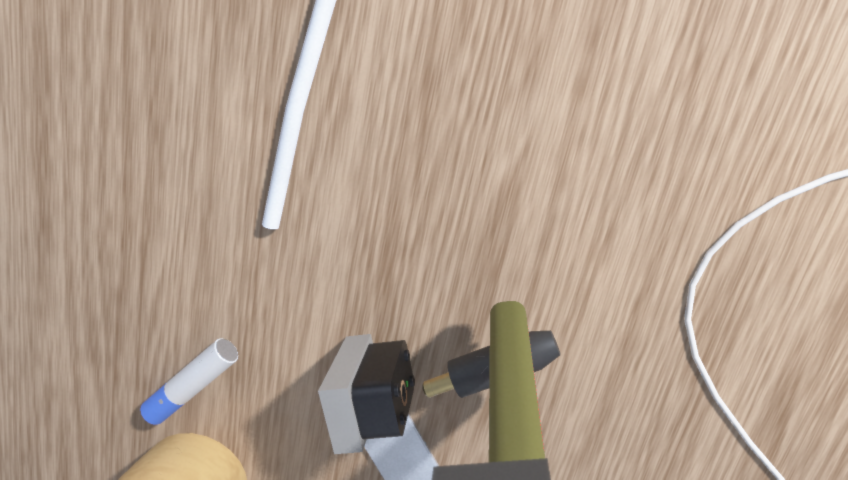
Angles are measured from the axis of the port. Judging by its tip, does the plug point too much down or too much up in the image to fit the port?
down
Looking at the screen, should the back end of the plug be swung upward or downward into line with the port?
downward
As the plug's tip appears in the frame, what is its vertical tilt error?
Tip tilted down
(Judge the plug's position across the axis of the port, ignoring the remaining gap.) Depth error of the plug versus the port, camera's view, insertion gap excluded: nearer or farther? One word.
nearer
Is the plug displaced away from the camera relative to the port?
No
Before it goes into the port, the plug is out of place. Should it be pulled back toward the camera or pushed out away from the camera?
Pushed out
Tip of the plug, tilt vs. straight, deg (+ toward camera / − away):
-8°
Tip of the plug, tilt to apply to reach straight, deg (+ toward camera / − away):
8°
